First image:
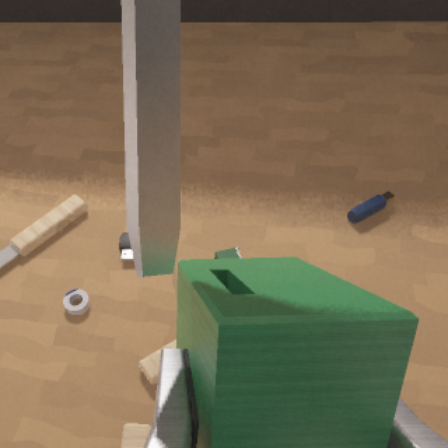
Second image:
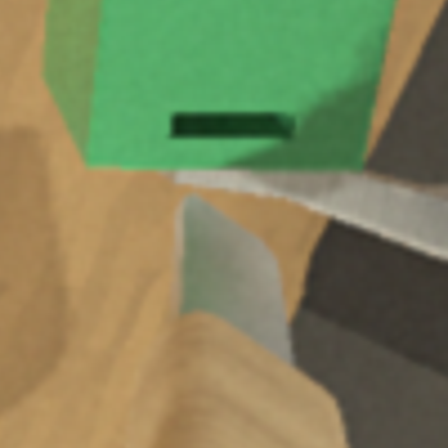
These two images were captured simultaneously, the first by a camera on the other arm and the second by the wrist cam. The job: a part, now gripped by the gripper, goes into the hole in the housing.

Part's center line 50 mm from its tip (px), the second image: (231, 327)
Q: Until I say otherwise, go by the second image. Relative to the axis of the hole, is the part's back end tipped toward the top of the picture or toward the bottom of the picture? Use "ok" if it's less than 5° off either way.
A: ok
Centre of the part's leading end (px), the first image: (156, 275)
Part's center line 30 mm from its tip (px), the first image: (154, 88)
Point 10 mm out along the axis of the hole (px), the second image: (247, 141)
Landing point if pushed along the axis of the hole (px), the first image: (156, 283)
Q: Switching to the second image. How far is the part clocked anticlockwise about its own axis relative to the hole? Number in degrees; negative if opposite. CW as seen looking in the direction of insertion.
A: -30
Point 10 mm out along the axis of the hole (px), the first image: (233, 223)
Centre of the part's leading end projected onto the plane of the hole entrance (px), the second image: (224, 217)
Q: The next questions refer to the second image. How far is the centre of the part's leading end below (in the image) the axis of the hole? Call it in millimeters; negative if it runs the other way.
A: 13
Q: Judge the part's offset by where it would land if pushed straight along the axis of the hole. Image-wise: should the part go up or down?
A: Up
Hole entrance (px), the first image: (229, 280)
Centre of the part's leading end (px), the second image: (226, 219)
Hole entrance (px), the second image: (232, 125)
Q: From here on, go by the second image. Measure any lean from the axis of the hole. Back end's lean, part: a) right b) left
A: b
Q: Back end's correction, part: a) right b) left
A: a
